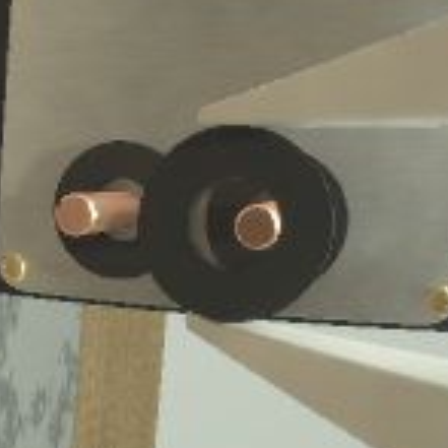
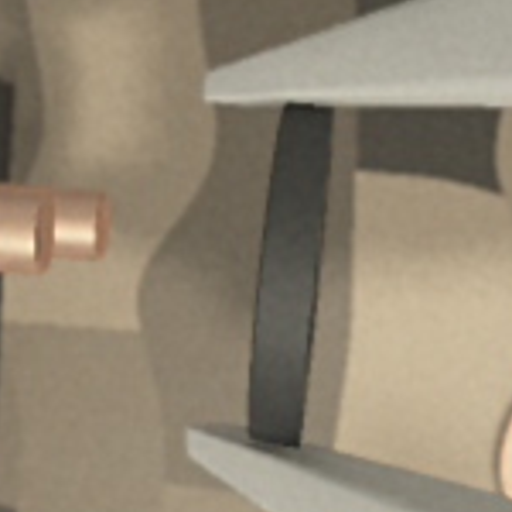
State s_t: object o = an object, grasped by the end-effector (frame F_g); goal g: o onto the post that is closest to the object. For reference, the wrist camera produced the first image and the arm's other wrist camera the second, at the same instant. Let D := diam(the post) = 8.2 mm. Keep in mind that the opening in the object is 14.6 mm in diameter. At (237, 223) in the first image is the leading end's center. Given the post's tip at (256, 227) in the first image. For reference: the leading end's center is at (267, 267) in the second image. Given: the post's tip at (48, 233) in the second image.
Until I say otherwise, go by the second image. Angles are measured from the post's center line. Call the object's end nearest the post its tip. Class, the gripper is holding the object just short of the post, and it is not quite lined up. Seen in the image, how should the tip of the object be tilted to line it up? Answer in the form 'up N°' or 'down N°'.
down 3°
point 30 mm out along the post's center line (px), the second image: (370, 259)
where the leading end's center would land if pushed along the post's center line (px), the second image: (48, 249)
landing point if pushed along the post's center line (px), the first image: (255, 218)
